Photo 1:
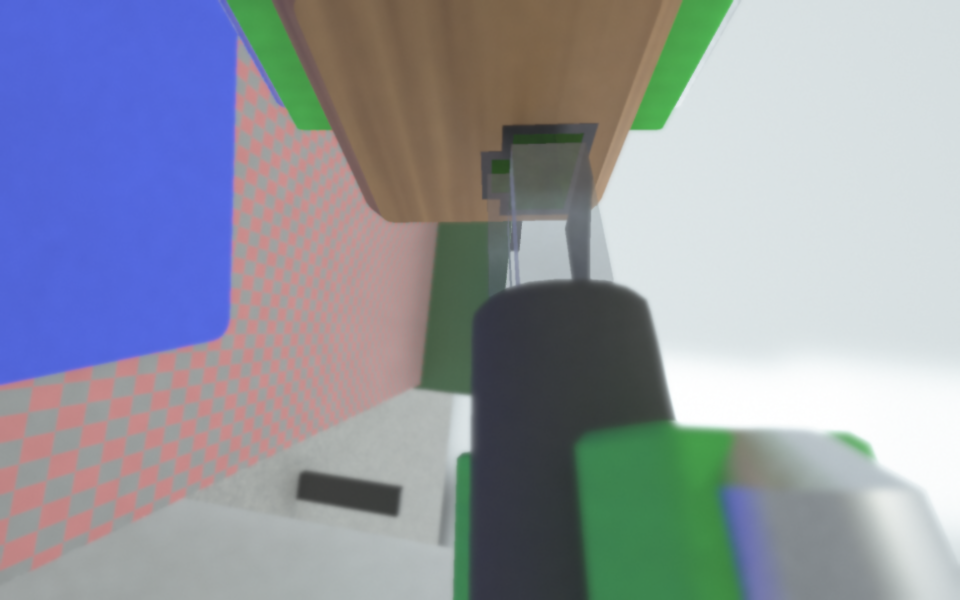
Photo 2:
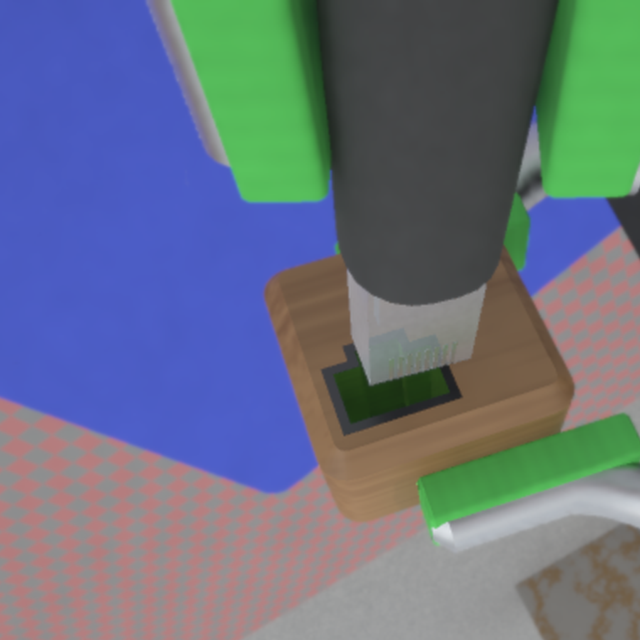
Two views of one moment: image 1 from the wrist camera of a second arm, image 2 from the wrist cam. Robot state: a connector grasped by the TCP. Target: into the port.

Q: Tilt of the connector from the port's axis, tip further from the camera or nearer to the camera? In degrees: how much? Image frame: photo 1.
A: 5° further
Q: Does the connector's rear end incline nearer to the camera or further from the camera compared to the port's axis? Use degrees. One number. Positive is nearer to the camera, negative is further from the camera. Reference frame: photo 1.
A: 5
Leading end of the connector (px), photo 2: (411, 348)
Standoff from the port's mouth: 4 mm
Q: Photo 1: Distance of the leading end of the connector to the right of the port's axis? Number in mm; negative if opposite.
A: 0
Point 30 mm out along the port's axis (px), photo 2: (359, 161)
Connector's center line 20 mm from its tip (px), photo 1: (561, 380)
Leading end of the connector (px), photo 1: (541, 190)
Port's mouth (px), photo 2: (391, 383)
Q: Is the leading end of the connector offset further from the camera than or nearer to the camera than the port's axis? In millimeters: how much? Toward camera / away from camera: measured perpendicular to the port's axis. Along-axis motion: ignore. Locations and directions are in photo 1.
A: 3 mm nearer
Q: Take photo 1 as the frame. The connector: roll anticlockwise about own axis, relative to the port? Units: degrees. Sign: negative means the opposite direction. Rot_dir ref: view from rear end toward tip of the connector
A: 0
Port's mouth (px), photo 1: (541, 176)
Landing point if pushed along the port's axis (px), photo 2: (412, 371)
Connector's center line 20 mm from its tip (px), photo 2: (421, 199)
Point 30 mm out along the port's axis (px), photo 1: (565, 461)
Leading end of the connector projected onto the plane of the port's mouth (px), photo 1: (538, 156)
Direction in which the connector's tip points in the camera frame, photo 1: [0.00, -0.87, 0.49]
